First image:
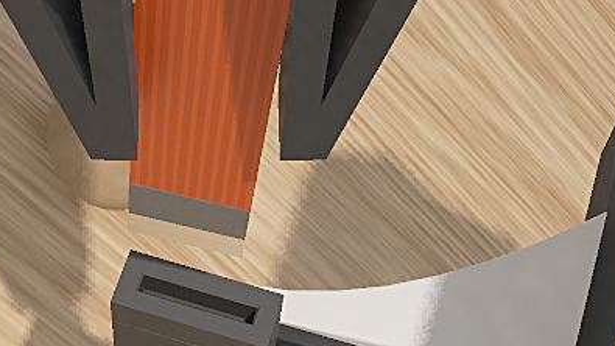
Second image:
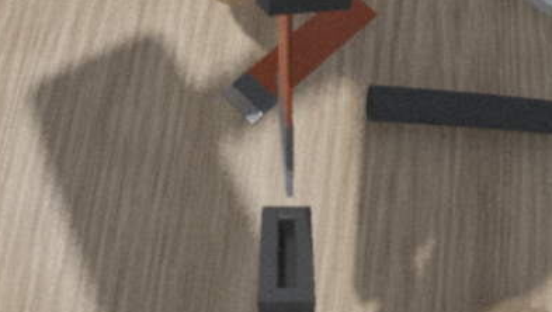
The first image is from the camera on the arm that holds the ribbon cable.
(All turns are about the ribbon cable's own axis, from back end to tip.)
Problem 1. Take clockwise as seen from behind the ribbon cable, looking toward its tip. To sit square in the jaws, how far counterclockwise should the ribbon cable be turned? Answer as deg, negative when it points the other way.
13
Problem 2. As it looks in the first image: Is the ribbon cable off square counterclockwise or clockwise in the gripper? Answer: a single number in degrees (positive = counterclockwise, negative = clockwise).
-13
